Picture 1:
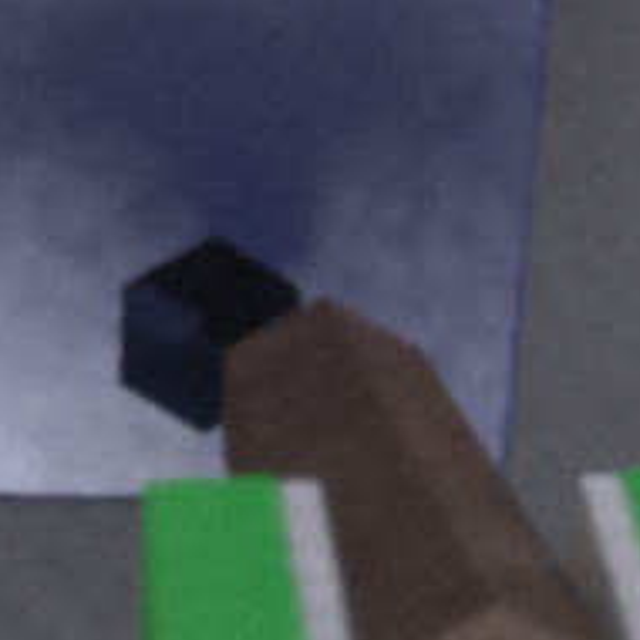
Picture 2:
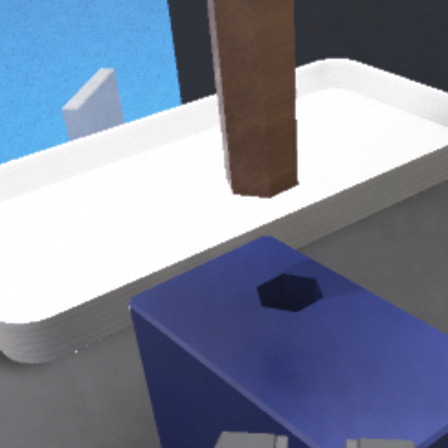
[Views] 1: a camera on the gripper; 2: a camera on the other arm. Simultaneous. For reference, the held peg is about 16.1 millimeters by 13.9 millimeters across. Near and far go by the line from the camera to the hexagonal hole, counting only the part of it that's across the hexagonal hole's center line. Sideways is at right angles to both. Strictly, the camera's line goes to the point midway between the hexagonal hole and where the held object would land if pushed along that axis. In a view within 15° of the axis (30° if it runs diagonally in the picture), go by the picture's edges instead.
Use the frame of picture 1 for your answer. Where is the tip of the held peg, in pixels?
(321,404)
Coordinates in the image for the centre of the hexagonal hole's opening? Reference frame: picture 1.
(209,336)
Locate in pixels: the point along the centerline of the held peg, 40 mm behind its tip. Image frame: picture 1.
(411,591)
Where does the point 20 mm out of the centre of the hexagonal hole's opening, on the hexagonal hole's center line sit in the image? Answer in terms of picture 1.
(235,404)
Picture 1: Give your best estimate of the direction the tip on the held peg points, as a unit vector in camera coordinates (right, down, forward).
[-0.02, -0.33, 0.94]
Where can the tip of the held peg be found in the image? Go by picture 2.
(261,181)
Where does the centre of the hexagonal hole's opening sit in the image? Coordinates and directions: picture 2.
(289,292)
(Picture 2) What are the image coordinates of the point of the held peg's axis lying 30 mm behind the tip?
(250,21)
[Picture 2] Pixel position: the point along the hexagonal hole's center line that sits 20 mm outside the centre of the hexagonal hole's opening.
(285,211)
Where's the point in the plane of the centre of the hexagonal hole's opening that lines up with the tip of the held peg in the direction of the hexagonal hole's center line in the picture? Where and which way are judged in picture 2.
(268,285)
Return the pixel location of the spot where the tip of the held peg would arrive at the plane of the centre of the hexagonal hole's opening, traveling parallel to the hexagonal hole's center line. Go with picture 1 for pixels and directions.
(279,317)
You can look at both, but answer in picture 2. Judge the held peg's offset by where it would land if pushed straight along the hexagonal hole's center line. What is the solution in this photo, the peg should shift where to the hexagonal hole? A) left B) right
B
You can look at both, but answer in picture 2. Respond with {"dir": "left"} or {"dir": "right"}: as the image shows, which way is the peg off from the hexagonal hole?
{"dir": "left"}
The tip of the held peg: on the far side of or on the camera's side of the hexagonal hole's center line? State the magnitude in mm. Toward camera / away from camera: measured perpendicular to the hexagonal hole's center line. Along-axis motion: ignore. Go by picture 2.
far side, 3 mm
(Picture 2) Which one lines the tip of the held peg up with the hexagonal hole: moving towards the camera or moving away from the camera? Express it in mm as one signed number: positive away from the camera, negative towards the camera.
-3
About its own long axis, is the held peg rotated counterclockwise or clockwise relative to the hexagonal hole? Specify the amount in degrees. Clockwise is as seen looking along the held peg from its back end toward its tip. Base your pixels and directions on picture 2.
counterclockwise, 3°
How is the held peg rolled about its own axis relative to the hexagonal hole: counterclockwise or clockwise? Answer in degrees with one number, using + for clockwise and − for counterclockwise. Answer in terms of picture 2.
-3
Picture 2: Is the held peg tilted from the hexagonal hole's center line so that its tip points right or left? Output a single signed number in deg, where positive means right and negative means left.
0
